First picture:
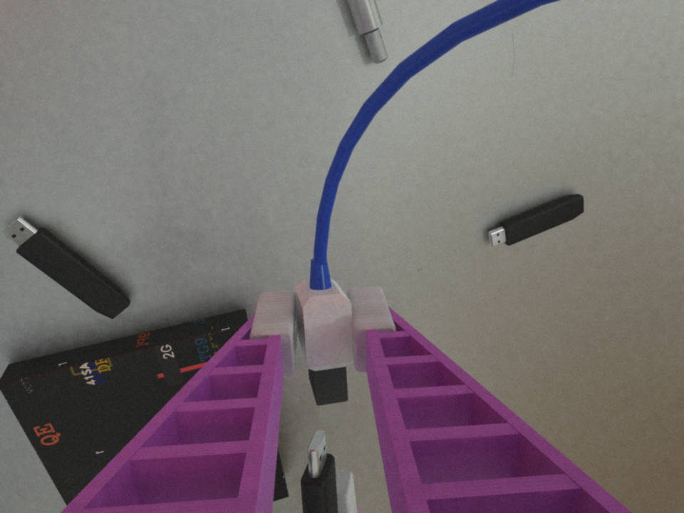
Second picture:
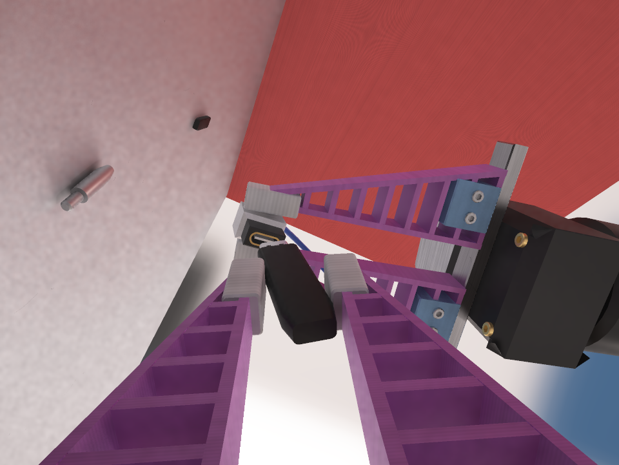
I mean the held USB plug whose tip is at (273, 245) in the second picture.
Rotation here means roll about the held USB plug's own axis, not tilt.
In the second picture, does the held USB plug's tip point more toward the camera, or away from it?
away
